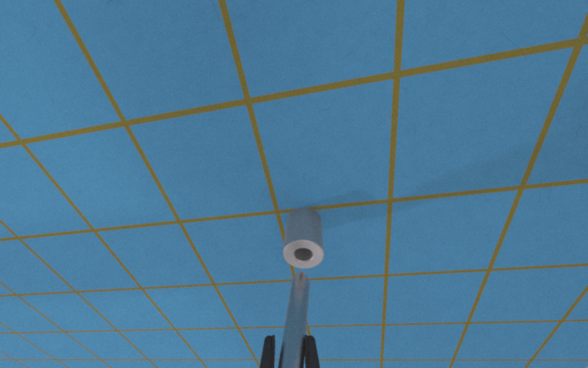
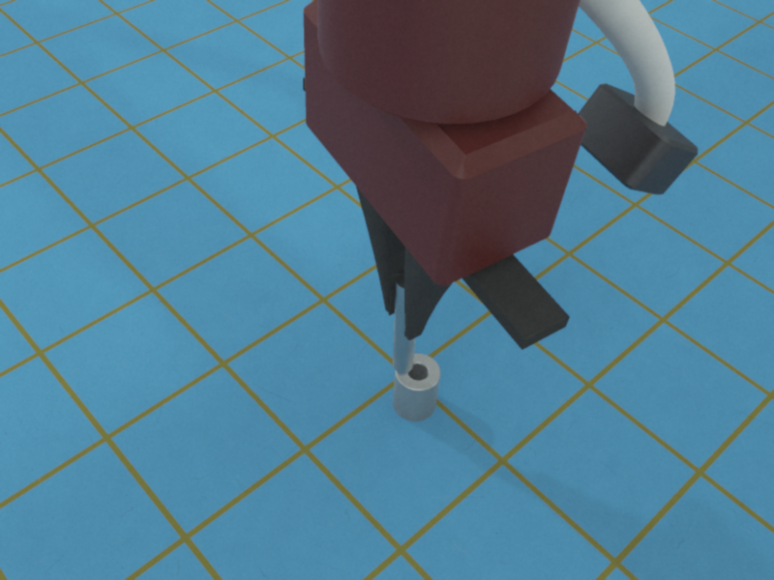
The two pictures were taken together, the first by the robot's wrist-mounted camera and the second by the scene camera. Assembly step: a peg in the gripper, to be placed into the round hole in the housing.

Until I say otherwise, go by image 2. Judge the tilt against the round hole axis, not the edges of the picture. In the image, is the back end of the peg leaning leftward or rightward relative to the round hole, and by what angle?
Leftward, 2°
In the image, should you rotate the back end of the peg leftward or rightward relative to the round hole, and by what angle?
Rightward, 2°
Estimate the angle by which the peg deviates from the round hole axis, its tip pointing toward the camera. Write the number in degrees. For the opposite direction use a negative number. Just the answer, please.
+4
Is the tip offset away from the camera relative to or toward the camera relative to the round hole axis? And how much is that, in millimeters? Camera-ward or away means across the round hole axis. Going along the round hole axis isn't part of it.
toward, 5 mm
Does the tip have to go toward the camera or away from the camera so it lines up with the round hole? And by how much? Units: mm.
away, 5 mm
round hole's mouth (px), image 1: (303, 255)
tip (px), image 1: (301, 274)
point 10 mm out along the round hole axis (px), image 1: (302, 273)
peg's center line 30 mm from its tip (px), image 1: (293, 342)
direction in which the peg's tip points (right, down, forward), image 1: [0.14, -0.50, 0.85]
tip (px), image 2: (402, 372)
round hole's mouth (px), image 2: (418, 371)
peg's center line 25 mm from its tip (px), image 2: (404, 331)
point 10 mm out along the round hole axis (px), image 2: (419, 357)
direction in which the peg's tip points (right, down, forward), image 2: [-0.02, 0.72, 0.70]
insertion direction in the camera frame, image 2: [-0.04, 0.66, 0.75]
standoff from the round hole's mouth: 4 mm
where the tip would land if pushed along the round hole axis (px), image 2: (401, 378)
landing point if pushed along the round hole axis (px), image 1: (302, 266)
